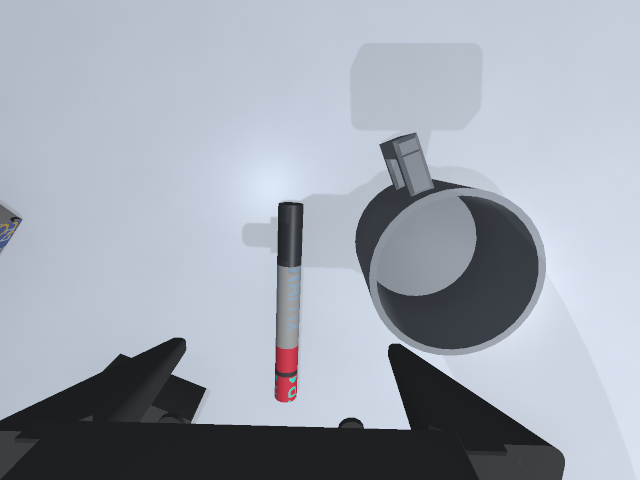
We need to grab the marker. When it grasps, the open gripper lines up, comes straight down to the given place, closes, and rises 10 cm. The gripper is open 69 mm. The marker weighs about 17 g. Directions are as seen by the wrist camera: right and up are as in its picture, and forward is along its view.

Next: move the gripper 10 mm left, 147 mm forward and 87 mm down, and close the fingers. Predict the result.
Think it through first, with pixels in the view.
Open fingertips: (244, 405) and (337, 407)
Their height above the table: 4 mm
Way in: clear.
Between the pads: nothing. They close 8 mm to the side of it.
Answer: The fingers miss it, and close on air.
